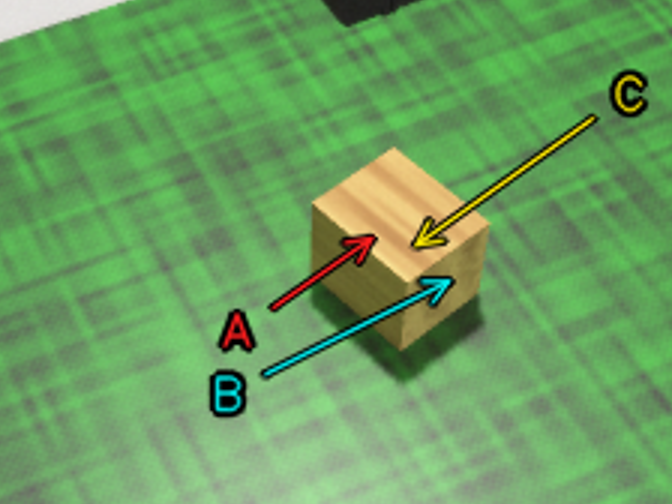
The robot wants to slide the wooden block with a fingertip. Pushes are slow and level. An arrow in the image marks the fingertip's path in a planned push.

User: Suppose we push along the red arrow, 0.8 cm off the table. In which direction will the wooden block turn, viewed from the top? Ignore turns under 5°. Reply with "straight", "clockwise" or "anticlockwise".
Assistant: clockwise
